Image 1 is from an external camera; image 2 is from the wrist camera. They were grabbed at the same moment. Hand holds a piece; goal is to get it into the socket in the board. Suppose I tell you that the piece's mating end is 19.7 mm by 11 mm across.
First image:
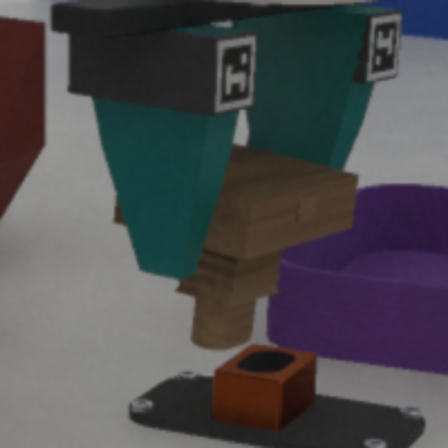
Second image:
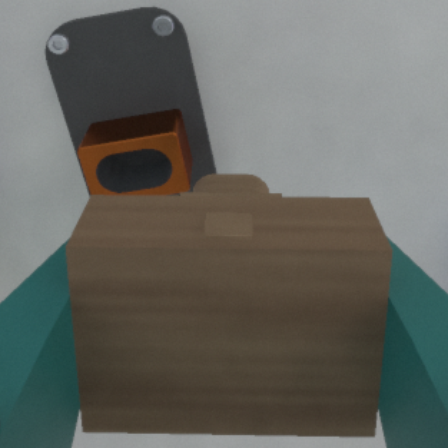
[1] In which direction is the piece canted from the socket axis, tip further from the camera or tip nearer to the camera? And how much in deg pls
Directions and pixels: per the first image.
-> 1° further
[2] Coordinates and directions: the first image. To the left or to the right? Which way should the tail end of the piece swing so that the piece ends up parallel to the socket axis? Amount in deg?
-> 5° left
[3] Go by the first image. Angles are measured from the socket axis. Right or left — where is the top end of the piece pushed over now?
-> It is pushed over to the right.
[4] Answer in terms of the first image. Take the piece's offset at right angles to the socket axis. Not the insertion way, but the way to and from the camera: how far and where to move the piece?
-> 24 mm farther from the camera
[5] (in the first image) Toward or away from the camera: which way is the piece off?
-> Toward the camera
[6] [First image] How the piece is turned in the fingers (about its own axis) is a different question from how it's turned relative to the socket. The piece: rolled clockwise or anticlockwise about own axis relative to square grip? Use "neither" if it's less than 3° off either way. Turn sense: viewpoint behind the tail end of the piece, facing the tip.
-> neither
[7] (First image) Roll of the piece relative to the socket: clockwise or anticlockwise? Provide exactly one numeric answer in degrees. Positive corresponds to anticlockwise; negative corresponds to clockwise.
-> -10
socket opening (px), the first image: (266, 361)
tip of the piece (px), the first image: (221, 340)
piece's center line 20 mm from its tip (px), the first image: (230, 264)
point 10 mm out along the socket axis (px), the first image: (268, 325)
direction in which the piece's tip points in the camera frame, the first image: [-0.12, 0.91, 0.40]
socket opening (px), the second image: (134, 171)
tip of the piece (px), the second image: (231, 192)
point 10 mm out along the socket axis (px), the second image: (127, 194)
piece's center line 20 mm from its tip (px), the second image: (230, 246)
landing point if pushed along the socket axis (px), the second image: (230, 163)
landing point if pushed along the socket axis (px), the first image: (219, 387)
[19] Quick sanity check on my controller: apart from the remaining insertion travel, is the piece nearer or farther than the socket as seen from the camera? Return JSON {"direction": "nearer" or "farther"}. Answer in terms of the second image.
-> {"direction": "nearer"}
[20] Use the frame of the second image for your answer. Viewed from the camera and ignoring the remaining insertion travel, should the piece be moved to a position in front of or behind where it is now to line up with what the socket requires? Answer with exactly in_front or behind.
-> behind
